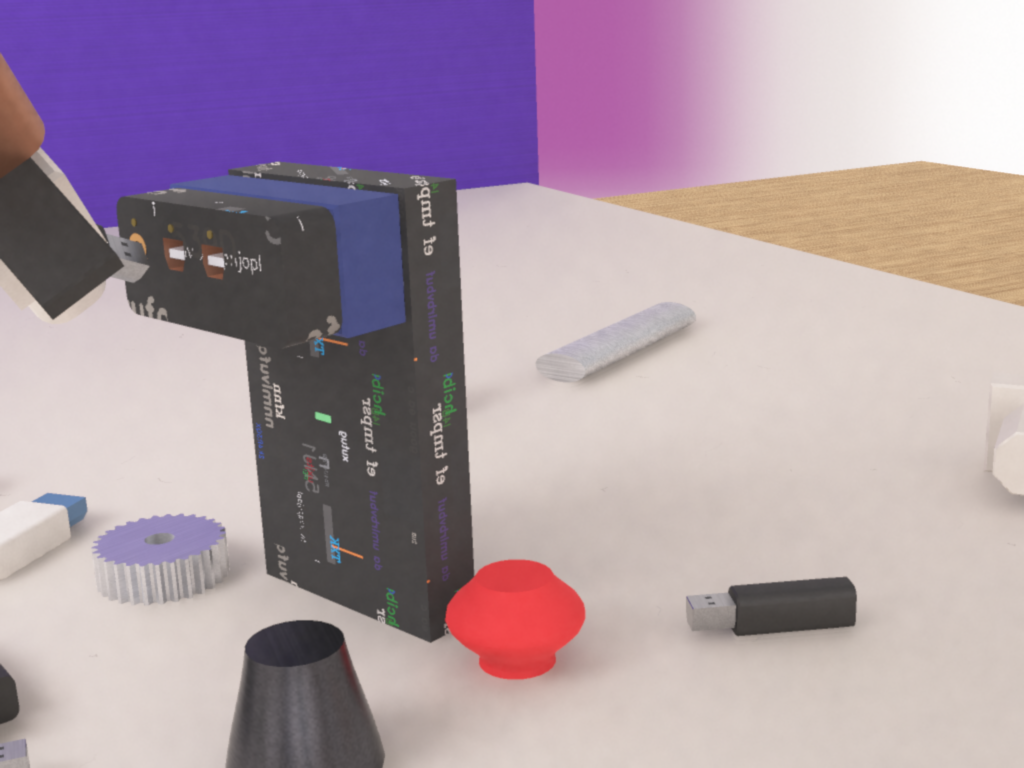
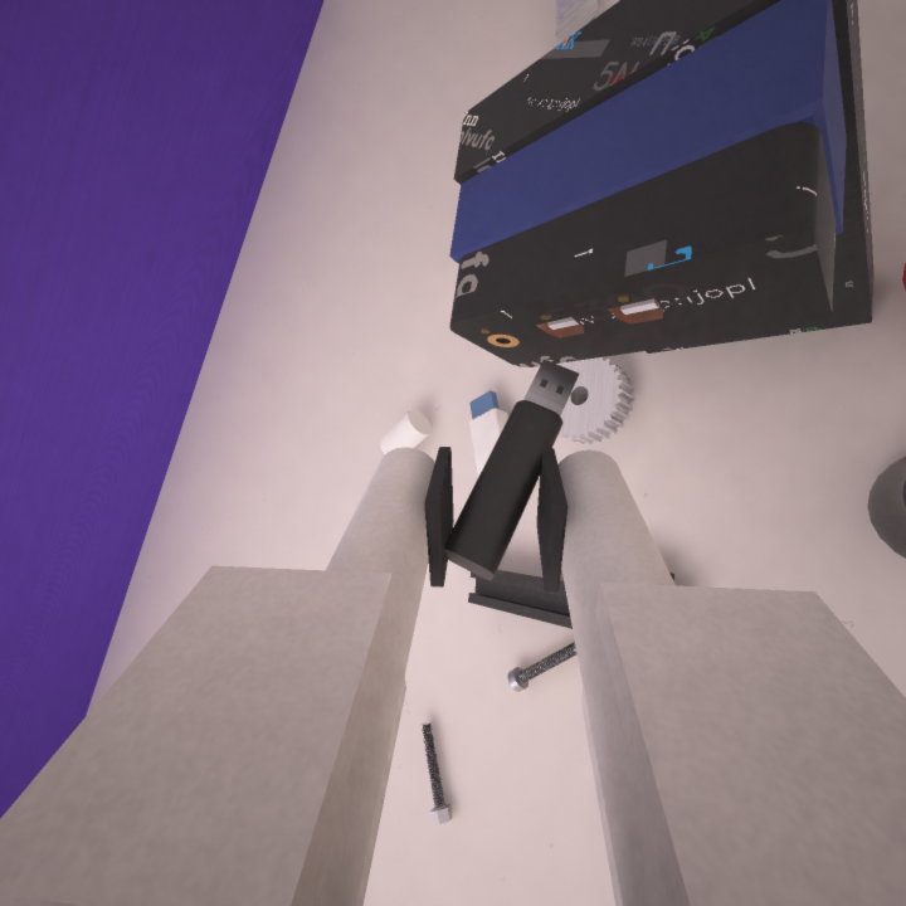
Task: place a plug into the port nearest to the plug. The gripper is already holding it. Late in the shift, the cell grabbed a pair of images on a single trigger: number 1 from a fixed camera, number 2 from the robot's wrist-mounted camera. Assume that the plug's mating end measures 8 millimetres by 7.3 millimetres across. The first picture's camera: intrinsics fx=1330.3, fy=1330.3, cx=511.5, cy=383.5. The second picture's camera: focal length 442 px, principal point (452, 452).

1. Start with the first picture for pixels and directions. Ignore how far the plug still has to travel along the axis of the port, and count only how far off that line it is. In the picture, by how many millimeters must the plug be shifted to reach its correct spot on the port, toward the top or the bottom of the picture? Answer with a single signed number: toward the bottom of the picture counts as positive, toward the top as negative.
-1 mm
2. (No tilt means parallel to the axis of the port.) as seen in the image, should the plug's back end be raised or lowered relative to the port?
it should be lowered.
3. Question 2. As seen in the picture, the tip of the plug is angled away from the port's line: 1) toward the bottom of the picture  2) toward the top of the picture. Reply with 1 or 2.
1
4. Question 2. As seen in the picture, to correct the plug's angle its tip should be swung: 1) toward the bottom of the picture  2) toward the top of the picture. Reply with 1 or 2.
2
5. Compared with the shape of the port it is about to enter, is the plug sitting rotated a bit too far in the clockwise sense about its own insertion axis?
Yes
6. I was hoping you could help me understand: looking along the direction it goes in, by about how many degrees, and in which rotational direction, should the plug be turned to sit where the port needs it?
39° counterclockwise
